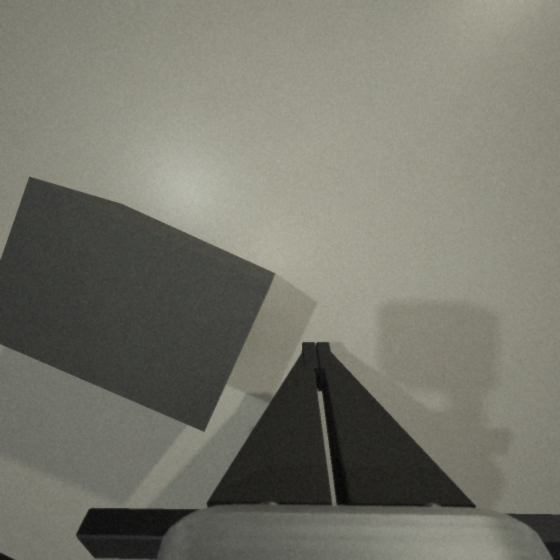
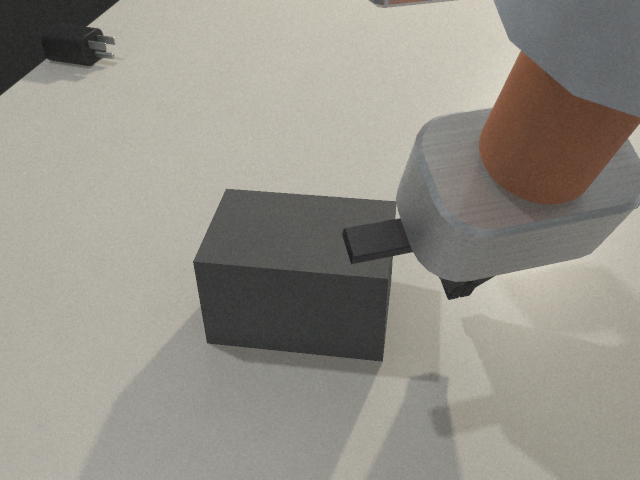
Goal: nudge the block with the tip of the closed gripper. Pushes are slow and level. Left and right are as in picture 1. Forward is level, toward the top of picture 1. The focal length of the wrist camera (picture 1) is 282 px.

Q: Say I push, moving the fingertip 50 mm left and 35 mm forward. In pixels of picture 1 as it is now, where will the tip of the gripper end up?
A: (201, 276)

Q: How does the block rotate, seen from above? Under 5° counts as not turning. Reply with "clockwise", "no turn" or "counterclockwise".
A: counterclockwise

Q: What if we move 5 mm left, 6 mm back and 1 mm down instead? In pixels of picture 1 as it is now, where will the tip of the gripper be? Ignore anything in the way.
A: (303, 366)
